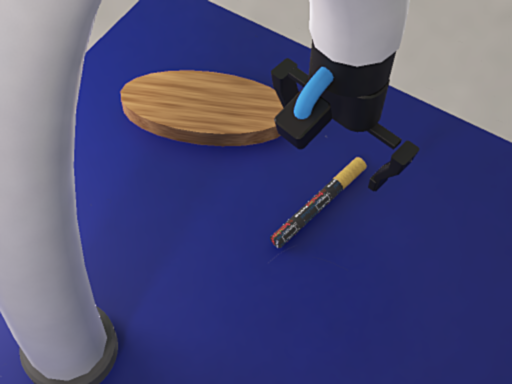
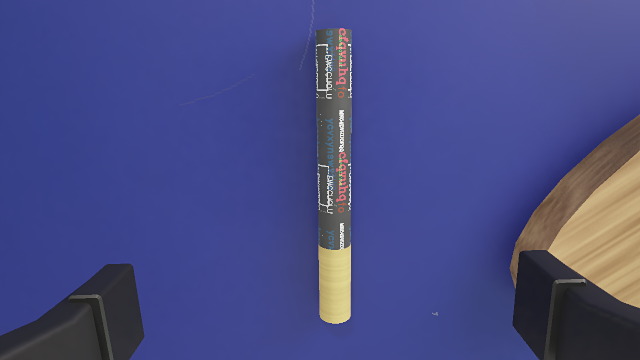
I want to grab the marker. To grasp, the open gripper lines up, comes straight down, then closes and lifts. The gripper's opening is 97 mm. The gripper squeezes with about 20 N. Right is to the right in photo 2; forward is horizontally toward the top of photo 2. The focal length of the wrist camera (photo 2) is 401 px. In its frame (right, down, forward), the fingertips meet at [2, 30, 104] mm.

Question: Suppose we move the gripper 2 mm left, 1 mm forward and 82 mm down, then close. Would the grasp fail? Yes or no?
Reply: Yes

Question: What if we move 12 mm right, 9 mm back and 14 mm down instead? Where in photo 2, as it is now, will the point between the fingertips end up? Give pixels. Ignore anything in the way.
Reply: [366, 296]

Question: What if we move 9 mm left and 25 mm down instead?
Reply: [295, 254]

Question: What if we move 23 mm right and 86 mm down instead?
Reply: [373, 198]
